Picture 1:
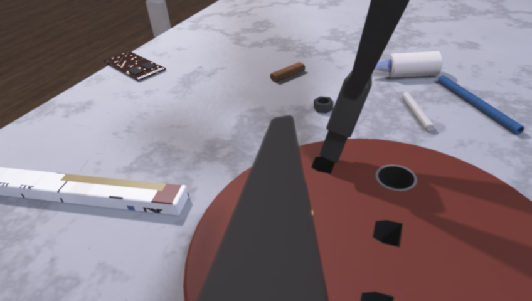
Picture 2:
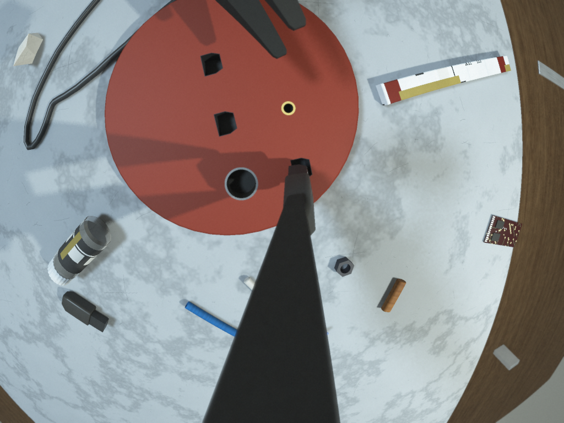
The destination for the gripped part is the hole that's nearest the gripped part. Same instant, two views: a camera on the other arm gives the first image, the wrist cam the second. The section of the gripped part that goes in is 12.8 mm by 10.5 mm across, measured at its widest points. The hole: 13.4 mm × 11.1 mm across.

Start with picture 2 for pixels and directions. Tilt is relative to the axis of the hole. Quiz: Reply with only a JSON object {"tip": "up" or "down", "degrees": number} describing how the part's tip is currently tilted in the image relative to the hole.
{"tip": "up", "degrees": 23}
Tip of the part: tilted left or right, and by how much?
Right by 9°
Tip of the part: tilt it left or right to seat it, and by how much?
Left by 9°
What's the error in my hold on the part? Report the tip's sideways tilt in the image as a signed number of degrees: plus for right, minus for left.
9°
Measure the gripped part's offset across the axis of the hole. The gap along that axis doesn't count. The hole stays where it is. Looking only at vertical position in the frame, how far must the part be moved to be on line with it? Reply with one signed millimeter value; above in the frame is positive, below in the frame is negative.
+2.0 mm
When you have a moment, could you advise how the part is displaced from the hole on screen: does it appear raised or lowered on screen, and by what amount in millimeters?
Lowered, 2.0 mm
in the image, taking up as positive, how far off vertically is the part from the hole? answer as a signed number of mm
-2.0 mm
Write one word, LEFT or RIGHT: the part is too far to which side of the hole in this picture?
LEFT
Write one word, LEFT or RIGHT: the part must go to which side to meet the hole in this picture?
RIGHT
